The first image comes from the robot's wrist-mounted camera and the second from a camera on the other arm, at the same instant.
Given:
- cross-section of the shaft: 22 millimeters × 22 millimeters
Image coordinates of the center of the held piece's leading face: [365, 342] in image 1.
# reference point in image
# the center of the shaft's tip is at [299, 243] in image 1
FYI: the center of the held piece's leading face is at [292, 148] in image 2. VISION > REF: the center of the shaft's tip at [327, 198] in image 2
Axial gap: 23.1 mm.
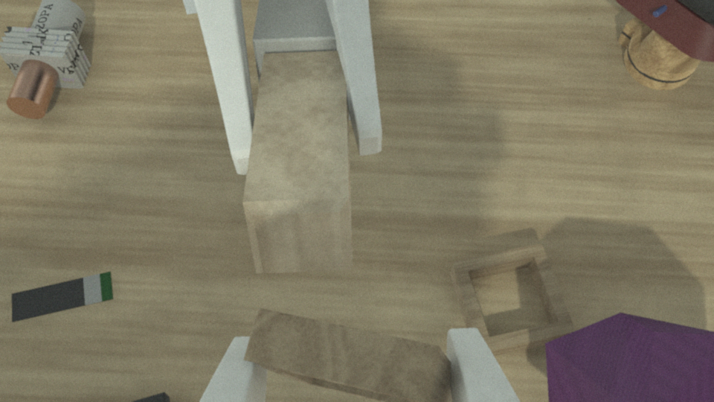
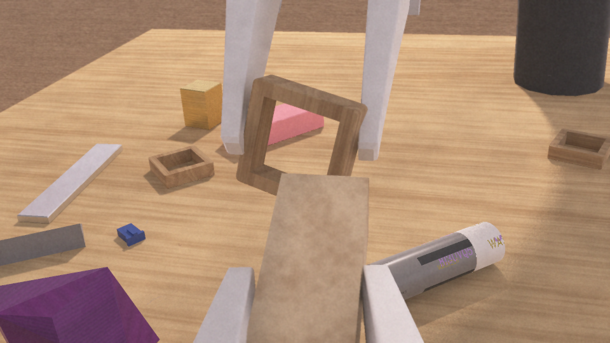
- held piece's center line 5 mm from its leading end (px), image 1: [359, 367]
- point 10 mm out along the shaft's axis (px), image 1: [298, 279]
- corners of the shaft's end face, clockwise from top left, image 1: [252, 215], [339, 211], [343, 270], [263, 273]
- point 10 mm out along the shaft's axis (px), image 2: [331, 171]
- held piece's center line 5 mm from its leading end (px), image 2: [299, 144]
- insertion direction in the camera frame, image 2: [-0.13, 0.72, -0.68]
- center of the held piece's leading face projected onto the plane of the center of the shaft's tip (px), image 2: [280, 206]
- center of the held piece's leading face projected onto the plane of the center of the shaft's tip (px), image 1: [361, 255]
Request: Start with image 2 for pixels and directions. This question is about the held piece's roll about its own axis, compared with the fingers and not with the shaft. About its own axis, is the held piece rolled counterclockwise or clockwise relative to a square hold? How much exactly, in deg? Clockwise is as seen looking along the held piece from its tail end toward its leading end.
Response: 13° counterclockwise
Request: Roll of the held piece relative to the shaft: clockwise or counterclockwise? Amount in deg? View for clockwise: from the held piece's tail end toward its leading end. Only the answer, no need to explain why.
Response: 8° counterclockwise
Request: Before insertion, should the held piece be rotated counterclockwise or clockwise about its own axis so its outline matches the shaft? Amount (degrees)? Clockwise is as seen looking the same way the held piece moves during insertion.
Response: 8° clockwise
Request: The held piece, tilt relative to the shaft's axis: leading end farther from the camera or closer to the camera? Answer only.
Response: closer
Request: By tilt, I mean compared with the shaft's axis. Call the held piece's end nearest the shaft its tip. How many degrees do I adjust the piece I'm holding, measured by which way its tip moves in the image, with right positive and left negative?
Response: 21°
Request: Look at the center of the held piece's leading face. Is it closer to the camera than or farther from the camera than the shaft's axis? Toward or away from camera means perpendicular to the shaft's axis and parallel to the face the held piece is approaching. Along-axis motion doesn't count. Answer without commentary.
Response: farther
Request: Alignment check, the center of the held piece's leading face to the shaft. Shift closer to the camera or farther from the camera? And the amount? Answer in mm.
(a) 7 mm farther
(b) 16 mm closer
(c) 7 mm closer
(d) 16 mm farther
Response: c
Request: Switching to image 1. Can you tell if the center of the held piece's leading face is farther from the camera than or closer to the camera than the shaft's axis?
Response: farther
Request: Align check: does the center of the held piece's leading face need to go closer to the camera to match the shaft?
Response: yes
